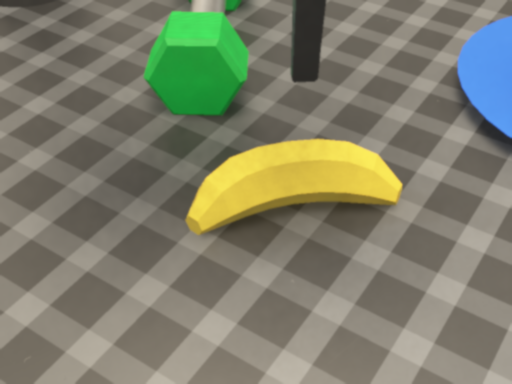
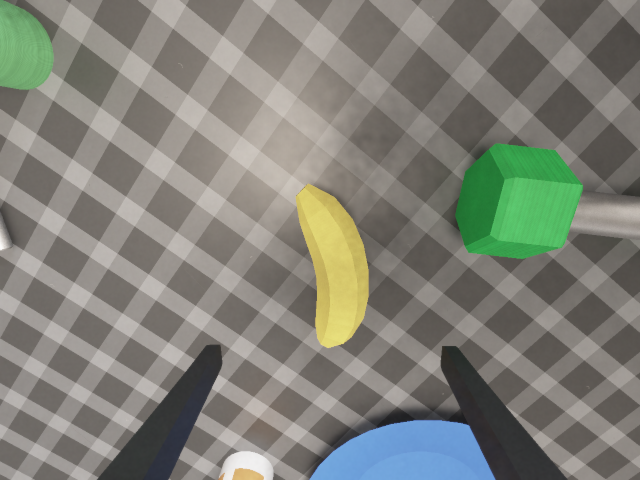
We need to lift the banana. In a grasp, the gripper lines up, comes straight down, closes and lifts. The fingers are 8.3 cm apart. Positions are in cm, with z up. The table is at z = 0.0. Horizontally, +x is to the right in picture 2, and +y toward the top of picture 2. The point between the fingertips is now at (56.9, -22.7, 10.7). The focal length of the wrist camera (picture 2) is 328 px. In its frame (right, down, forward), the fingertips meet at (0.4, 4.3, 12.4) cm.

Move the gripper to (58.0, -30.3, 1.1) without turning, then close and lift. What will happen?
The fingers miss it, and close on air.

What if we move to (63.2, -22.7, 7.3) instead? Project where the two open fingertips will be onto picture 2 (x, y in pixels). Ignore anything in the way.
(374, 313) and (552, 313)

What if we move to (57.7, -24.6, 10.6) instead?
(244, 392) and (454, 394)

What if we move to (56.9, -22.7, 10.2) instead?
(225, 347) and (437, 348)

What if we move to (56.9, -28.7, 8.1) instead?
(247, 423) and (412, 425)

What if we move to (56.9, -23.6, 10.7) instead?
(223, 372) and (439, 373)

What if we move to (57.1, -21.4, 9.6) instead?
(230, 307) and (438, 307)

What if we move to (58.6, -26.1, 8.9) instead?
(274, 393) and (456, 395)

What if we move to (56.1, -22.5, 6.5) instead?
(231, 299) and (397, 299)
